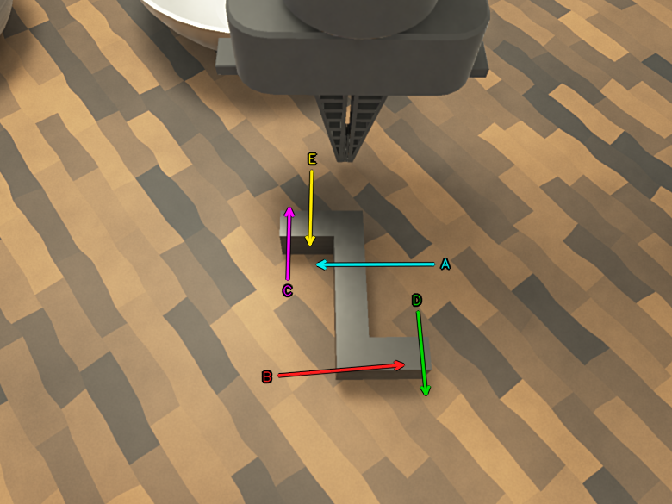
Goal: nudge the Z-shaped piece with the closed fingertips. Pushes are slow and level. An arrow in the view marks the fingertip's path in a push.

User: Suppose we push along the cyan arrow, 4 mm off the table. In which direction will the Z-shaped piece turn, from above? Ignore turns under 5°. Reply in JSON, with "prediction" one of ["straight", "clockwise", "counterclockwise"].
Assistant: {"prediction": "counterclockwise"}
